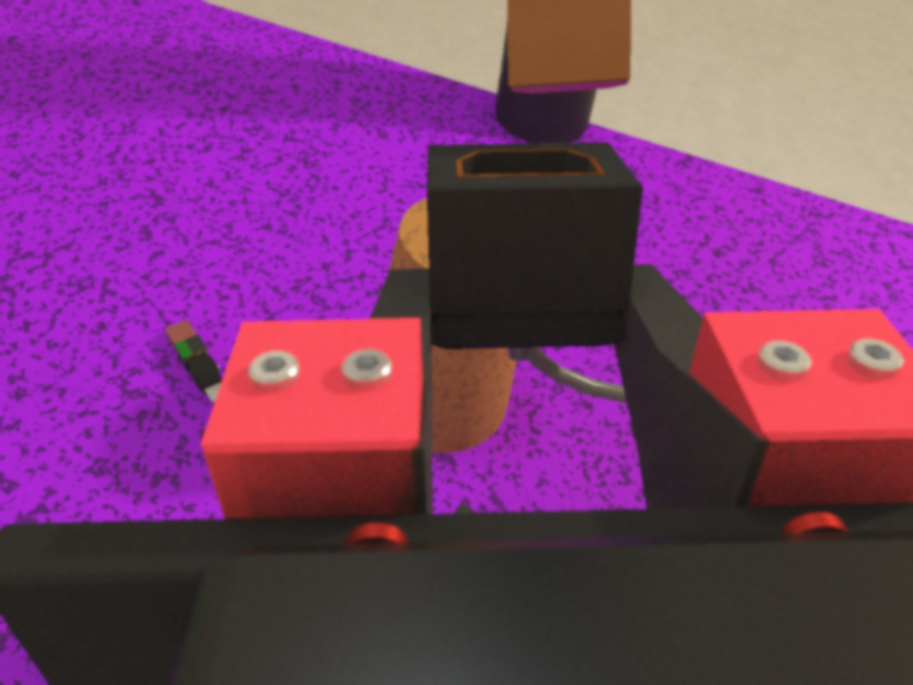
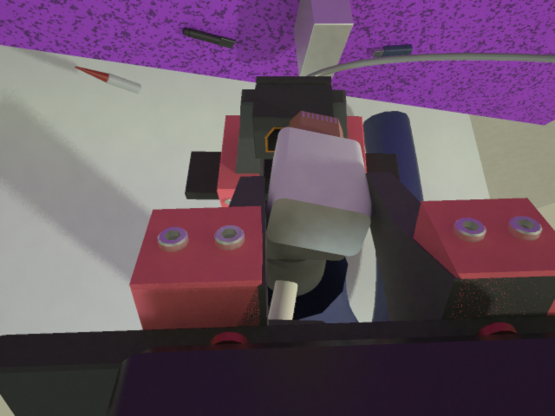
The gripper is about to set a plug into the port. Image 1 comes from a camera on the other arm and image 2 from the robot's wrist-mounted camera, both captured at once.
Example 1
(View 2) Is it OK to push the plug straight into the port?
No. Tilt the plug's tail end 17 degrees to the far side, pivoting on its tip. Turn it 11 degrees counterclockwise, as seen from its tail end. Move the plug 7.5 mm left and 11.9 mm to the far side. Then push it straight in.
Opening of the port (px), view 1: (526, 162)
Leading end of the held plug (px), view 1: (569, 87)
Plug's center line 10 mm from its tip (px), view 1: (569, 12)
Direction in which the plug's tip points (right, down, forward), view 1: [0.04, 0.98, 0.21]
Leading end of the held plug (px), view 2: (315, 128)
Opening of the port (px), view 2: (292, 140)
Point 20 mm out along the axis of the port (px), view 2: (291, 185)
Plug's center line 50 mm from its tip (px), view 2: (317, 227)
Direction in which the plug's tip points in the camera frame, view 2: [0.07, -0.57, 0.82]
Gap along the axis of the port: 7.1 mm
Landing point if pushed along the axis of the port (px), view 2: (315, 112)
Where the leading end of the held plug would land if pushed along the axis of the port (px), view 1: (566, 137)
